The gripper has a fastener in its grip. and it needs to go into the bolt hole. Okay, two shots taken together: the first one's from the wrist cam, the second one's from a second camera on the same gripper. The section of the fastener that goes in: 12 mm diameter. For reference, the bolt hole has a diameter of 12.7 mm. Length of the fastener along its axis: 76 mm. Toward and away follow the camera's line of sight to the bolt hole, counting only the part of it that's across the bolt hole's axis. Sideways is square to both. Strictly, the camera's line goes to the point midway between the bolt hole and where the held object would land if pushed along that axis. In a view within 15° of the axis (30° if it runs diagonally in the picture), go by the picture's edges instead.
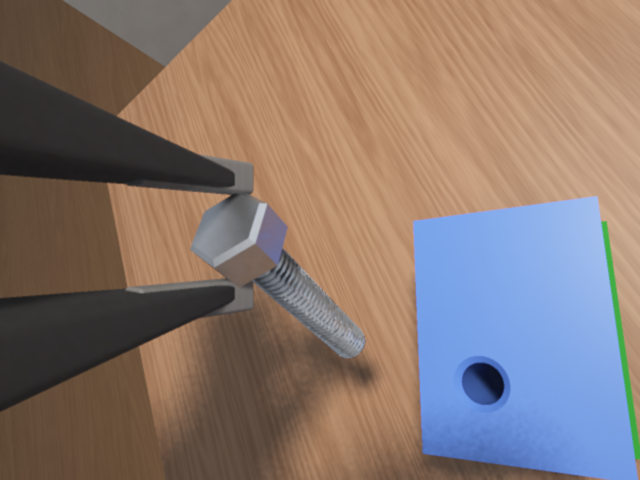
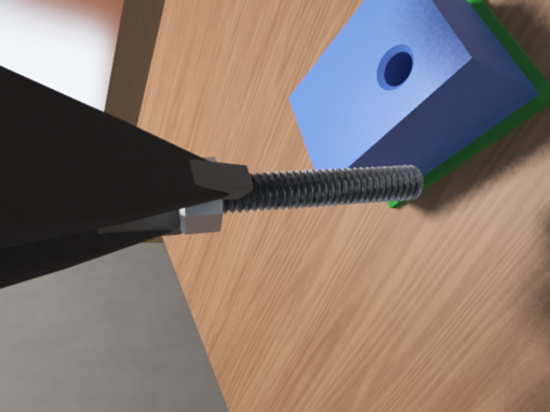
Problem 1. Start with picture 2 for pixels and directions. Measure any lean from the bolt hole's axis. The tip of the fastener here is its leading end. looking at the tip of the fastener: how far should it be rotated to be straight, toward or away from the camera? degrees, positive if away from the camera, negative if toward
+15.3°
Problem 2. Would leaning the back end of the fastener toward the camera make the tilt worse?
No
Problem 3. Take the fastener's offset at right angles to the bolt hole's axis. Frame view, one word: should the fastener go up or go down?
up
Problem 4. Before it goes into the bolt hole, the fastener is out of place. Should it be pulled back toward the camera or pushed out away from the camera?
Pushed out
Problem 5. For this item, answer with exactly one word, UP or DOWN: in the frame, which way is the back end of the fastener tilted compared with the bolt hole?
DOWN
